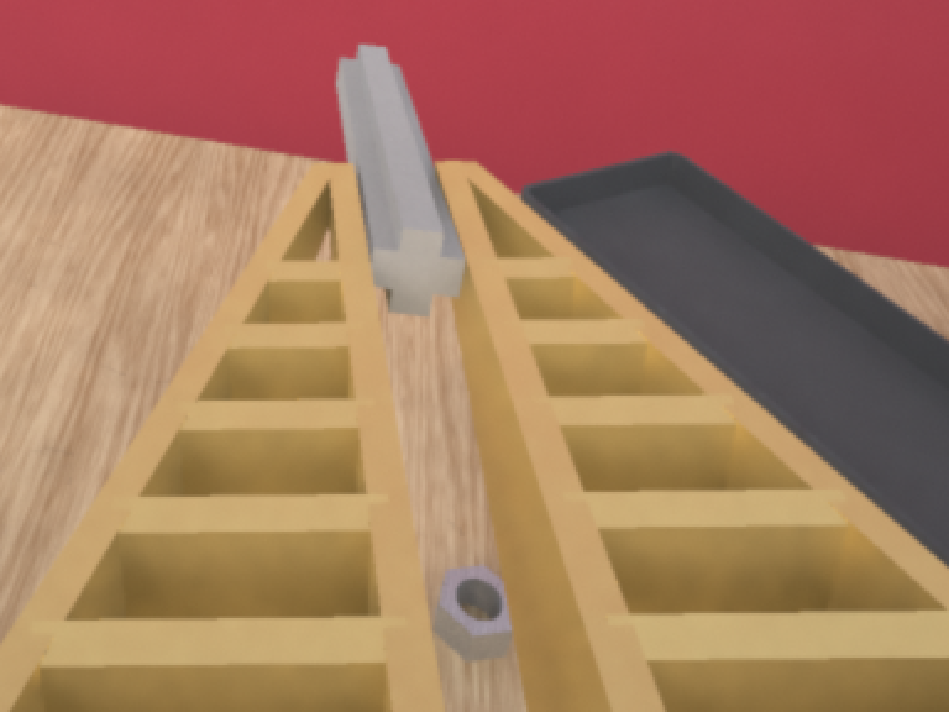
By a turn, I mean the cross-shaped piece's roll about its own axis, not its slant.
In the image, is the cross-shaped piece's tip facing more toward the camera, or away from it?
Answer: Away
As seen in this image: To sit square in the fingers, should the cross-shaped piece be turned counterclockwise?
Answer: Yes
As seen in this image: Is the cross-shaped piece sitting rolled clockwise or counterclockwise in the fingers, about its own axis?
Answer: Clockwise
